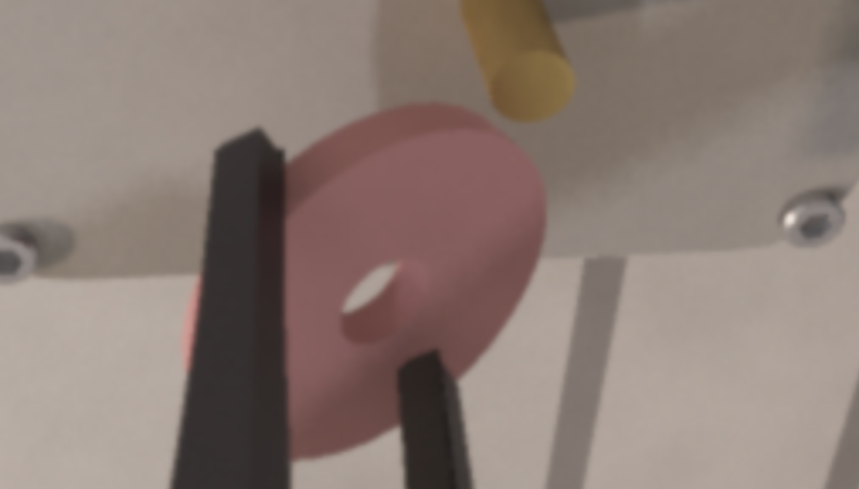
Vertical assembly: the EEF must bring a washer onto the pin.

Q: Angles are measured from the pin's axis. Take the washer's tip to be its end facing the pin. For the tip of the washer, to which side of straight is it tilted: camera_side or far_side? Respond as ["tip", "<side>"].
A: ["tip", "camera_side"]
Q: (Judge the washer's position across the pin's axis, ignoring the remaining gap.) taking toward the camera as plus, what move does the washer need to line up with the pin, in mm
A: +6.8 mm
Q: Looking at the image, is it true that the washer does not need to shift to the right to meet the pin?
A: No
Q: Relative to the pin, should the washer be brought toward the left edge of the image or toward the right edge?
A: It should be brought toward the right edge.
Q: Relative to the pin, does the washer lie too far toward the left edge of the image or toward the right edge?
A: It lies too far toward the left edge.
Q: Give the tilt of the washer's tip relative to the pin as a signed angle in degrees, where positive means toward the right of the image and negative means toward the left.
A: -24°
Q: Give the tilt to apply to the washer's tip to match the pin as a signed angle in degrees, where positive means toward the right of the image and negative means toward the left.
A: +24°
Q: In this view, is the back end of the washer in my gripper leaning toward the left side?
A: No
